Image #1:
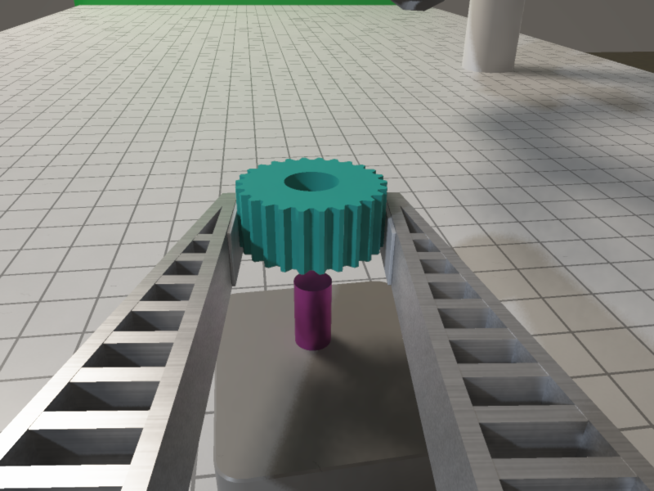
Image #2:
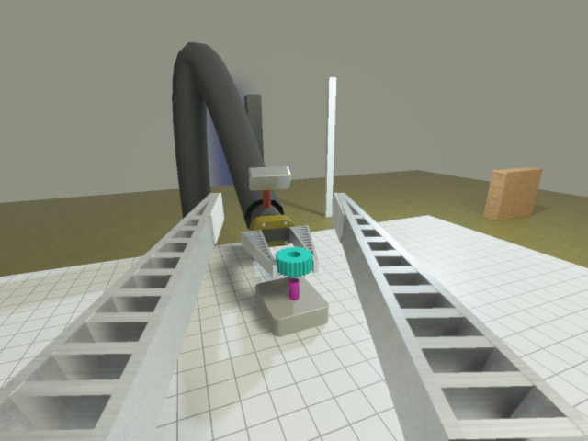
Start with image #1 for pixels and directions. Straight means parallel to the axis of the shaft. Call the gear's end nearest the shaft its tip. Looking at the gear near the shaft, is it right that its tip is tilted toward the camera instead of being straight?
Yes
